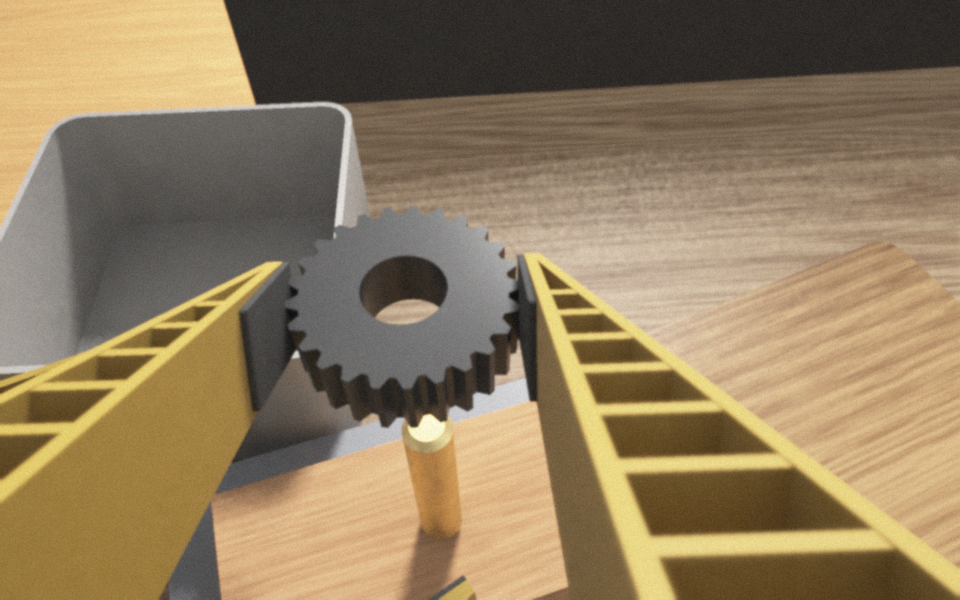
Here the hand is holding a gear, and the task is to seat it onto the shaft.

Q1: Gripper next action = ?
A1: Move the gear 1 mm away from the camera. Then guide it straight on.
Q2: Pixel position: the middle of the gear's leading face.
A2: (410, 331)
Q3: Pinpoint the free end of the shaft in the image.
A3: (426, 425)
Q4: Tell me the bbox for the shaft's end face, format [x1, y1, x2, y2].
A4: [408, 409, 444, 441]
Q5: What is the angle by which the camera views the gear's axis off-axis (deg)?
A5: 37°
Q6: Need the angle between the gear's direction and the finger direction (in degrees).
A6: 57°
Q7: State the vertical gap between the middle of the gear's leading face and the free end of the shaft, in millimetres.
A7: 41 mm
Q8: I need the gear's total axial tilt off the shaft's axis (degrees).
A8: 0°
